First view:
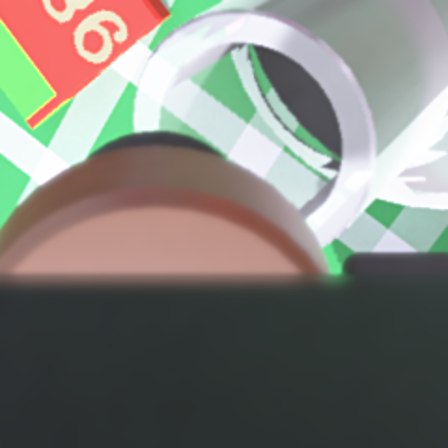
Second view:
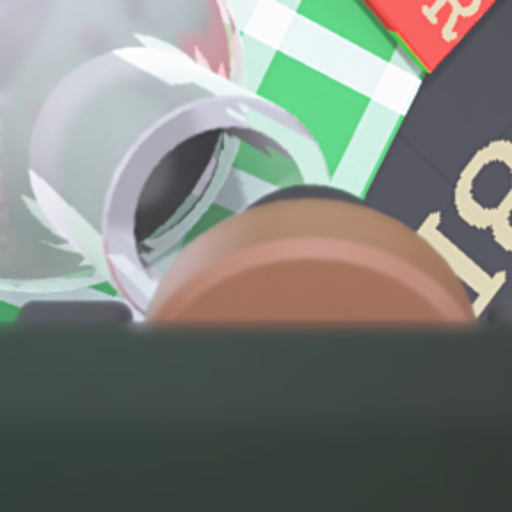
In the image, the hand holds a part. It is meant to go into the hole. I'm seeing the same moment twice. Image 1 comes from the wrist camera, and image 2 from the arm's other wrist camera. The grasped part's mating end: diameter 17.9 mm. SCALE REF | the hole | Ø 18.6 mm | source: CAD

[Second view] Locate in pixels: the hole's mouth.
(223, 218)
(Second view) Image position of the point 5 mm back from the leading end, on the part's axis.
(310, 294)
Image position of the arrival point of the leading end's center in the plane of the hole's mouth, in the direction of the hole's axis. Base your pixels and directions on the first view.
(248, 149)
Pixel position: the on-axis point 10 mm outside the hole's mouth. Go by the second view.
(265, 249)
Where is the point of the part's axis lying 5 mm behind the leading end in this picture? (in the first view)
(155, 245)
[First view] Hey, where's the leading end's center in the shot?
(155, 221)
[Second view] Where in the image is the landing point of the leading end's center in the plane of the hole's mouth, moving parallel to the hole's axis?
(222, 208)
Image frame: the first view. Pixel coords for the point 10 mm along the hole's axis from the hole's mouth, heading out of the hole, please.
(202, 173)
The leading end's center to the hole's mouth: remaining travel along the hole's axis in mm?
19.3 mm
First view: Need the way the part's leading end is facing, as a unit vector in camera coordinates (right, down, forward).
[0.00, -0.32, 0.95]
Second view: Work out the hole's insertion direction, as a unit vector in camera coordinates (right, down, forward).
[-0.45, -0.27, 0.85]
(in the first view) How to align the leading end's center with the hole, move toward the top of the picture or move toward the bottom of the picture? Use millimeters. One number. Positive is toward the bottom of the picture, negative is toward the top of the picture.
-1.0
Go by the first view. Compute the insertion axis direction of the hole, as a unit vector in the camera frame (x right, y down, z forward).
[0.45, -0.30, 0.84]
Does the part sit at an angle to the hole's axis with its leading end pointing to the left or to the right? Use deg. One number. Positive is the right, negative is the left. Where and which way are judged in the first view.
-27
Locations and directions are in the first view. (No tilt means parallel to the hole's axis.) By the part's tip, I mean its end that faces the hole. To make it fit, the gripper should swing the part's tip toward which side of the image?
Right
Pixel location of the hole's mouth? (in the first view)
(247, 138)
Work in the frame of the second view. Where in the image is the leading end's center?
(310, 271)
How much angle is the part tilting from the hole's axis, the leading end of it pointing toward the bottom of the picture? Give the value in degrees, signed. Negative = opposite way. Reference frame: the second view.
-1
